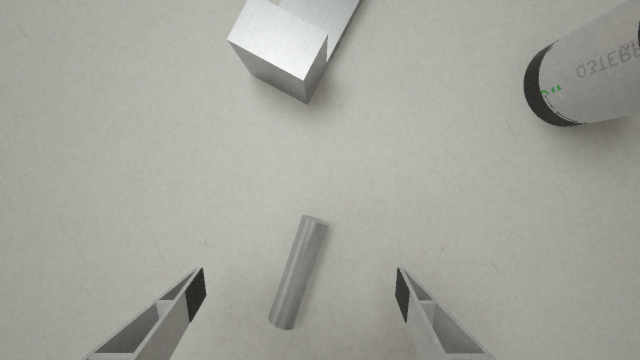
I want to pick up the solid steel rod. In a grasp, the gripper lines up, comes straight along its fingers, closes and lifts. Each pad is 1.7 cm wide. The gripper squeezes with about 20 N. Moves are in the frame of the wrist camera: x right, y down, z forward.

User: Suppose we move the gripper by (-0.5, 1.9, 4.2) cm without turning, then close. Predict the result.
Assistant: The fingers miss it, and close on air.
